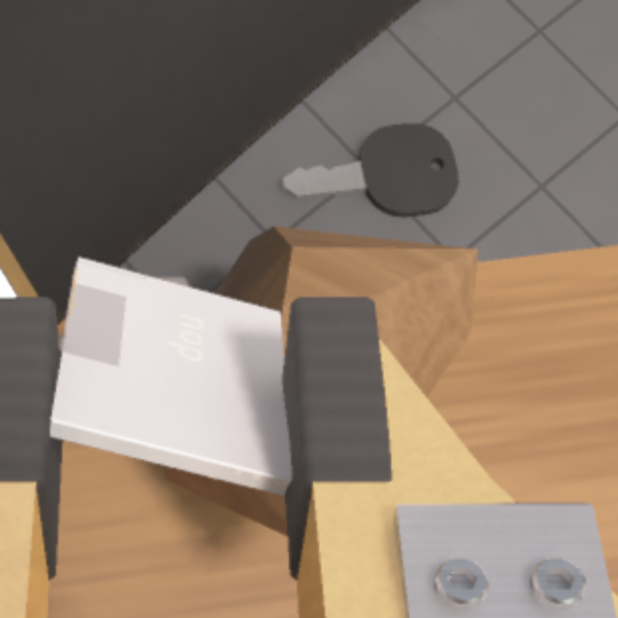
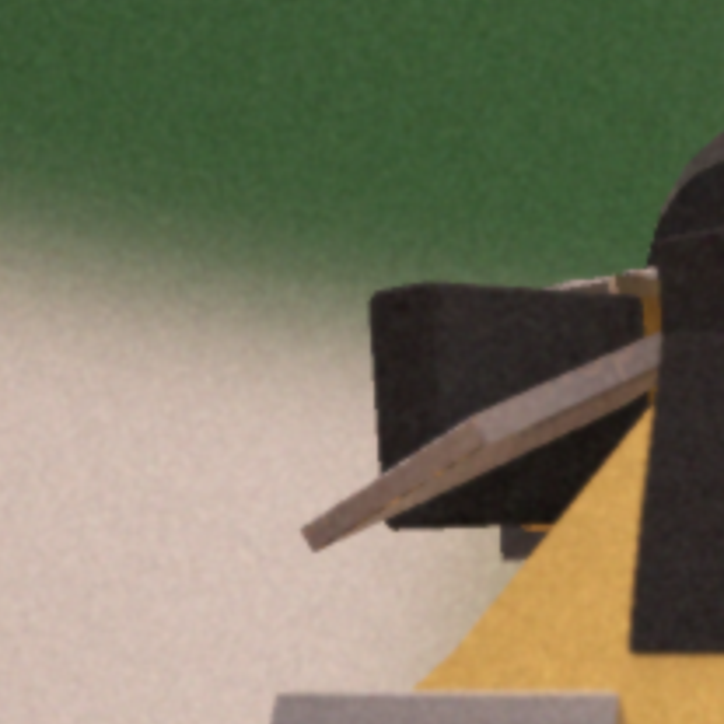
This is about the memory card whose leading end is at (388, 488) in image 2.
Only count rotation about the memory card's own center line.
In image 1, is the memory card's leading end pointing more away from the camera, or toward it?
away
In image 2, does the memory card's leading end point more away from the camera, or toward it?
toward
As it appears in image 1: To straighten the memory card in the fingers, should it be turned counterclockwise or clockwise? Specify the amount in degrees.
16° counterclockwise
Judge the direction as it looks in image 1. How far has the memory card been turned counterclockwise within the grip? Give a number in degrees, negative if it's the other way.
-16
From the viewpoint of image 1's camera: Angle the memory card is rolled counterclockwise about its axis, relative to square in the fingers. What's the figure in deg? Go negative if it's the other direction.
-16
